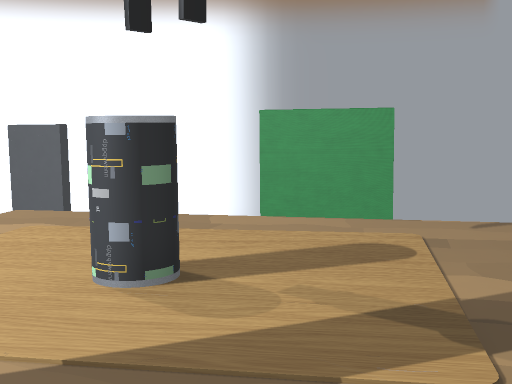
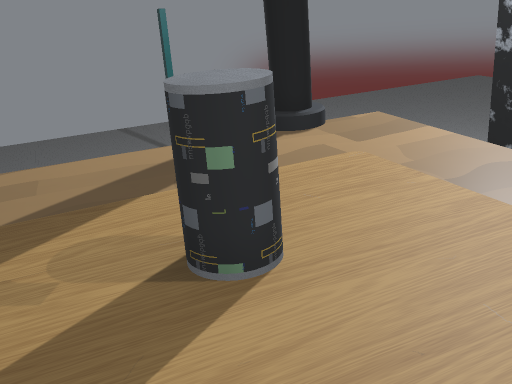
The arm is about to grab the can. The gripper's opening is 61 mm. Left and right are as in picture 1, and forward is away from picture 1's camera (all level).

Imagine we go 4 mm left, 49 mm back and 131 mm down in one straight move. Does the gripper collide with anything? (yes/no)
yes
